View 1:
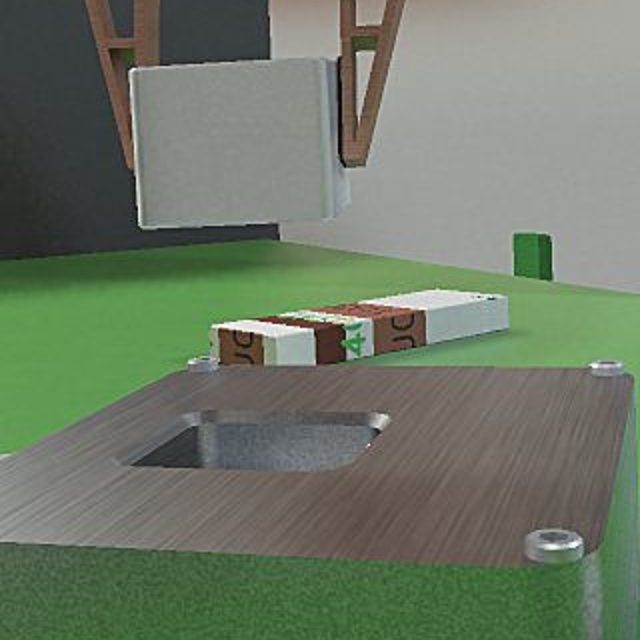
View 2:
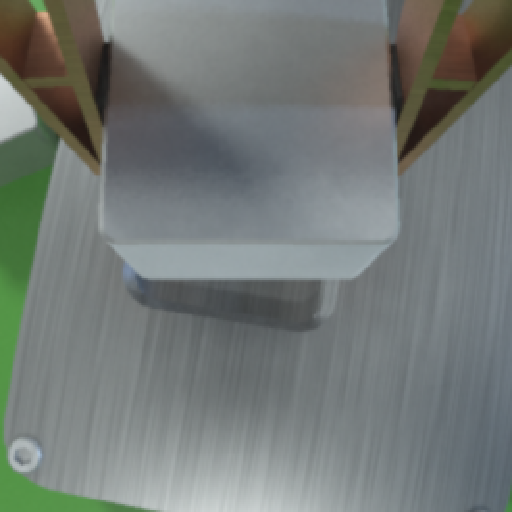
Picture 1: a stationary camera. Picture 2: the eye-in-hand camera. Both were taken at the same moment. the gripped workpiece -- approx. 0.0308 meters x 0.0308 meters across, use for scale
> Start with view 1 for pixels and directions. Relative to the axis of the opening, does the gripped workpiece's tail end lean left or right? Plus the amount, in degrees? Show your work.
Bottom at (250, 216)
20 mm back along its center line: (243, 95)
If it were straight, that would be at (245, 95)
The difference has a component of 1.4 px left
At about 6.11 px/mm, that's 1.4 / 6.11 = 0.2 mm
Its tail end leans asin(0.2 / 20) = 1° that way, so its bottom points right
Answer: Left, 1 degree

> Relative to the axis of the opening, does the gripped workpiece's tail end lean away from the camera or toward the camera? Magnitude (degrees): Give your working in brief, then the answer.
If it were straight, the gripped workpiece would be seen about 86° from end-on
It's seen about 86° from end-on
Its tail end leans 86 - 86 = 0°
Answer: 0 degrees

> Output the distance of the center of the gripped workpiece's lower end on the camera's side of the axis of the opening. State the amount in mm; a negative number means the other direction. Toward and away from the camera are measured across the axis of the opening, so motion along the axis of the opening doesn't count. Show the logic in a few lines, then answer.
View 1: bottom at (250, 216), opening at (257, 437)
View 2: bottom at (248, 169), opening at (240, 215)
Let g be the gap along the axis, d the offset away from view 1's camera, and s the offset to the right in view 1
s ≈ 0.6 mm
In view 1 it looks 35.9 mm out along the axis: 0.97 g + 0.23 d = 35.9
In view 2 it looks 6.5 mm out along the axis: 0.24 g + 0.95 d + 0.17 s = 6.5
Solving: g = 37.7 mm, d = -2.8 mm
Answer: 2.8

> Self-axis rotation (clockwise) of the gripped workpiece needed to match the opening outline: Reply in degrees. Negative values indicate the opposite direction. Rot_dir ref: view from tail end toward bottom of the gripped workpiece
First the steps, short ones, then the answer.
Across its bottom, its midline runs from (162, 220) to (340, 212)
Matched to the opening, that would run from (167, 219) to (337, 213)
So it's rolled about 9° counterclockwise
Answer: 9
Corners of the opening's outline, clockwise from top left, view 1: (114, 462), (196, 411), (385, 415), (333, 469)
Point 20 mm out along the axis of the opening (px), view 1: (252, 319)
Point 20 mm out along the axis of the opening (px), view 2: (240, 186)
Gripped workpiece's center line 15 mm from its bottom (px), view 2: (249, 132)
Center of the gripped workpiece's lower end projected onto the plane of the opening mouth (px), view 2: (245, 229)
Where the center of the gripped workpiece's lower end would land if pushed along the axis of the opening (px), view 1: (261, 441)

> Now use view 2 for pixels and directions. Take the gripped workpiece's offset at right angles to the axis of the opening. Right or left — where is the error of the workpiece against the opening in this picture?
Right

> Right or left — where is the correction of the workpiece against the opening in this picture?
Left

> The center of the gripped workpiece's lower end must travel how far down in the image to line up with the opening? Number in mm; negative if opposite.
-2.7
